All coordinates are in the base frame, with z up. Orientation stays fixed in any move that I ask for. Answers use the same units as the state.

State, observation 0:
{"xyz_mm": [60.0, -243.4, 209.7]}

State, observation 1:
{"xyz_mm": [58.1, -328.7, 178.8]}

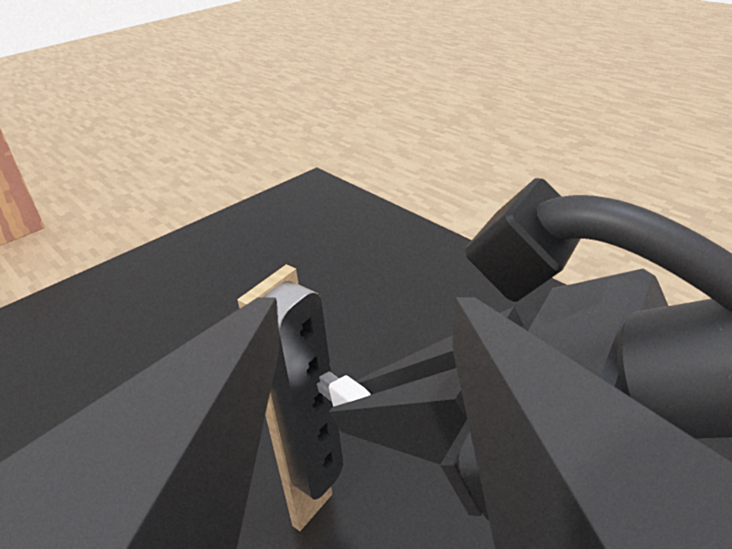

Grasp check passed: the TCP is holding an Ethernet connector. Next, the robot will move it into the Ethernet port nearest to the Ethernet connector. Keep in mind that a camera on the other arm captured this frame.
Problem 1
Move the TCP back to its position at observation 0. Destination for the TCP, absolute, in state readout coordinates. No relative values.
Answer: [60.0, -243.4, 209.7]
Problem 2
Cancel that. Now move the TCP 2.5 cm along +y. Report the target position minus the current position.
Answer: [0.0, 25.0, 0.0]
